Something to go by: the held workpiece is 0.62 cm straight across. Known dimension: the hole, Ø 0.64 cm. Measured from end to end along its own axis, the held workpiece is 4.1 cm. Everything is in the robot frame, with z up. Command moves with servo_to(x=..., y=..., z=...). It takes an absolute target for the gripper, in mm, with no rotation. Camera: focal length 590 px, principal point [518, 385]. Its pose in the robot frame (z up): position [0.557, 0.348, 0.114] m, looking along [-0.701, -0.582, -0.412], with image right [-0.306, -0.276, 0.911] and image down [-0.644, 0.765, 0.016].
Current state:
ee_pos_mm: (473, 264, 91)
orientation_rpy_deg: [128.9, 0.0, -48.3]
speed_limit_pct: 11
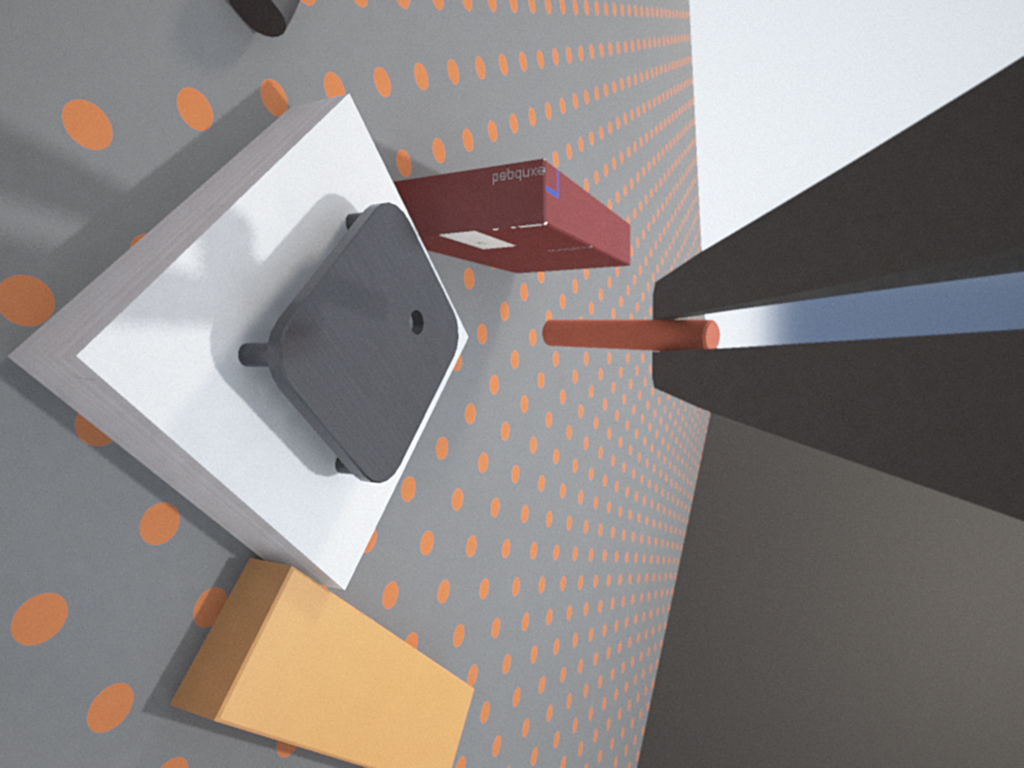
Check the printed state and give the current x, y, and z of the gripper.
(473, 264, 91)
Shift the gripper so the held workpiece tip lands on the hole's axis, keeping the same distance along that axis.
servo_to(x=475, y=262, z=91)
